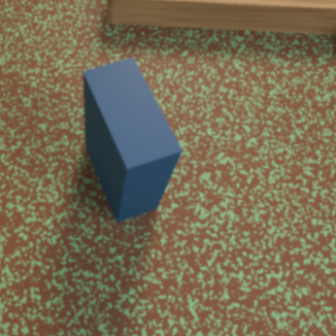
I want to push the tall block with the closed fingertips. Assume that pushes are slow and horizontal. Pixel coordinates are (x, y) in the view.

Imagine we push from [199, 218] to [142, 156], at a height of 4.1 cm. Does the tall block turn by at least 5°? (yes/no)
no
